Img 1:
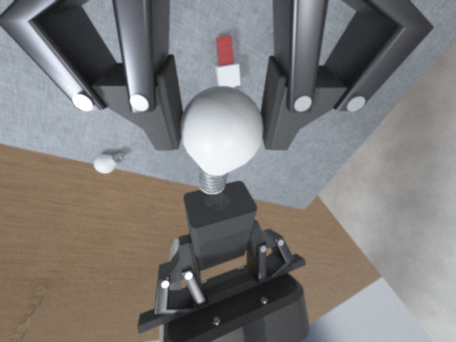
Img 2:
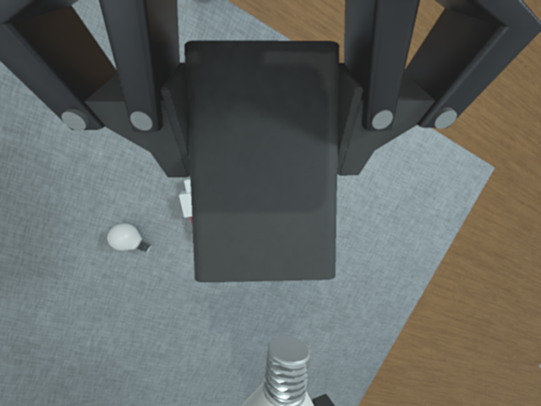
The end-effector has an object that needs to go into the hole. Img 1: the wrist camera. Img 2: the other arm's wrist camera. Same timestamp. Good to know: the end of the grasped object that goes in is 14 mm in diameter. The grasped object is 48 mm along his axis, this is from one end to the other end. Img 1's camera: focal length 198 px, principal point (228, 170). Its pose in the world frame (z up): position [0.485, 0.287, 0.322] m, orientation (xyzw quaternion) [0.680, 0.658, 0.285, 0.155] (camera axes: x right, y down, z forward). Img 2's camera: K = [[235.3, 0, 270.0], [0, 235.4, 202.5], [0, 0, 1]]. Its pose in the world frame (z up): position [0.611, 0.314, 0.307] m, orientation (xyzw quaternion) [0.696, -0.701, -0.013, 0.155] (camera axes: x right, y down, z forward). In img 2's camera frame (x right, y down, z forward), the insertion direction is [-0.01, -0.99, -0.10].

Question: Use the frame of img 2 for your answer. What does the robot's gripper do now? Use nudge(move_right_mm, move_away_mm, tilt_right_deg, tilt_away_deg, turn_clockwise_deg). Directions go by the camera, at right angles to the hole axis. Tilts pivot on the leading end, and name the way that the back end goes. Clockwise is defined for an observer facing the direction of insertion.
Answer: nudge(-6.1, 7.1, 7, 4, 0)
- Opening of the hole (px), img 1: (216, 200)
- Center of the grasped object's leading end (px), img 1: (211, 184)
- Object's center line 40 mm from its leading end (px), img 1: (225, 111)
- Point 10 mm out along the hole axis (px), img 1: (217, 190)
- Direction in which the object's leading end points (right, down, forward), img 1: [-0.19, 0.69, 0.70]
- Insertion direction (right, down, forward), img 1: [-0.05, 0.72, 0.70]
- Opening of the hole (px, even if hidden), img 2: (269, 263)
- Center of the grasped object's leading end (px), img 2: (289, 347)
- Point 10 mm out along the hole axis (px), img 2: (270, 290)
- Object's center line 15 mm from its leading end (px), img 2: (283, 392)
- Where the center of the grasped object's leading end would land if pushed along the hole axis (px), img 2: (288, 271)
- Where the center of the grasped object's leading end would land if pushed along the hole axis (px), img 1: (211, 213)
